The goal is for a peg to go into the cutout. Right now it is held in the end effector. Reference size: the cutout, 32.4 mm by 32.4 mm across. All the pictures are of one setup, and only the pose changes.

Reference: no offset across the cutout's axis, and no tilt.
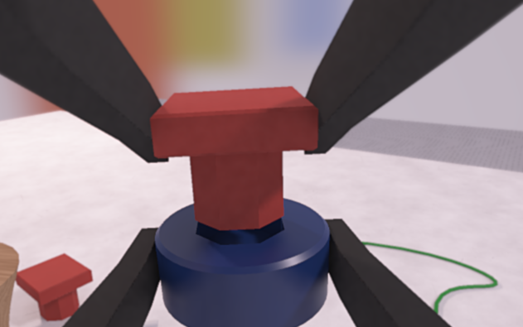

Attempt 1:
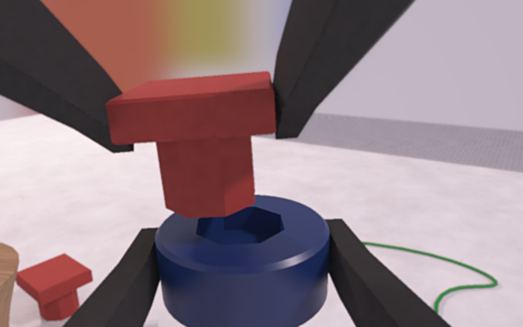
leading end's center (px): (211, 198)
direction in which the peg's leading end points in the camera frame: [0.09, 0.93, 0.35]

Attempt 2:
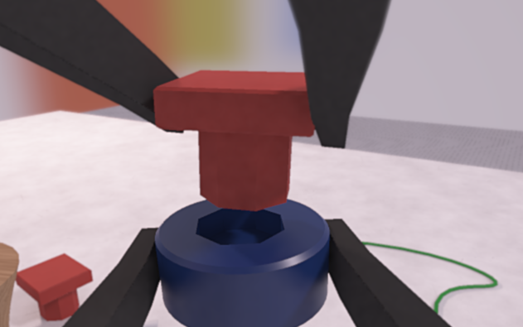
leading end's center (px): (245, 192)
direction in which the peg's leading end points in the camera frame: [0.00, 0.93, 0.37]

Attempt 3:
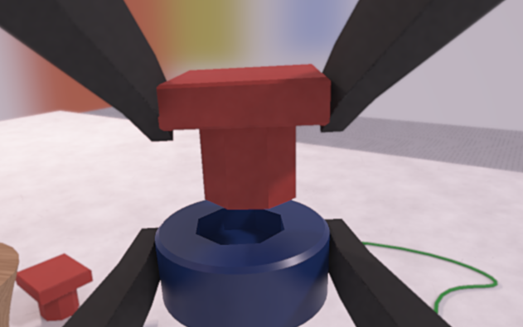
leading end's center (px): (250, 191)
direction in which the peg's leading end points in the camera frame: [0.06, 0.94, 0.34]

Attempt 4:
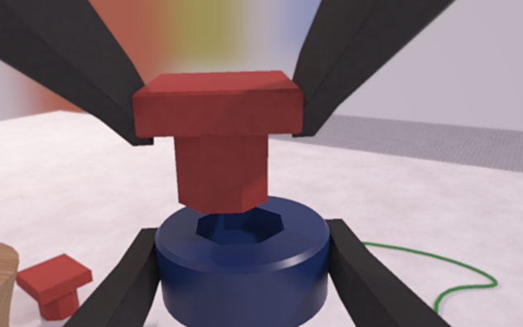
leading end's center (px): (223, 194)
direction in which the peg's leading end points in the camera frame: [0.03, 0.93, 0.37]

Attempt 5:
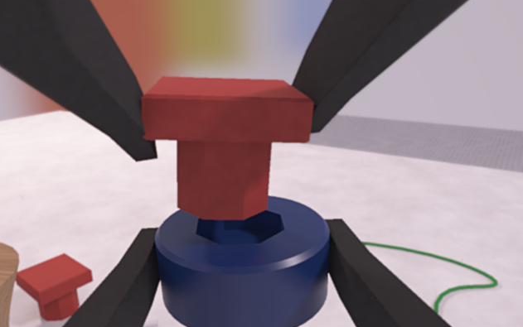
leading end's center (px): (221, 201)
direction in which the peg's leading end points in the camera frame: [-0.03, 0.94, 0.35]

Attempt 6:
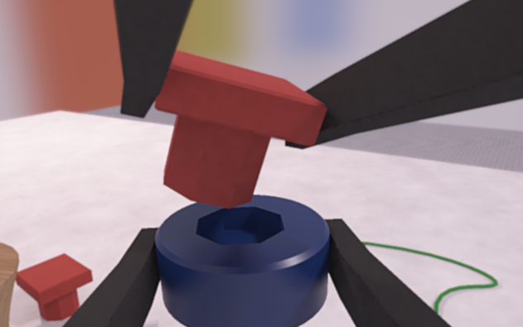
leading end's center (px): (206, 186)
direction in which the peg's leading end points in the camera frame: [-0.26, 0.90, 0.35]

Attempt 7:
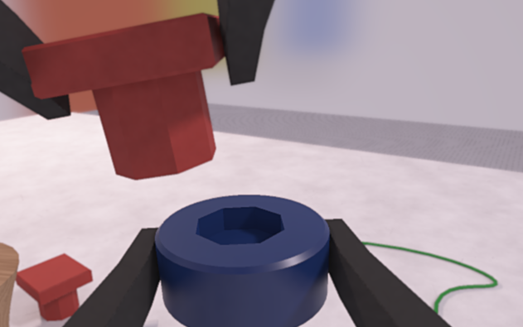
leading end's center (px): (167, 161)
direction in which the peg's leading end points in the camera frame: [0.18, 0.92, 0.34]
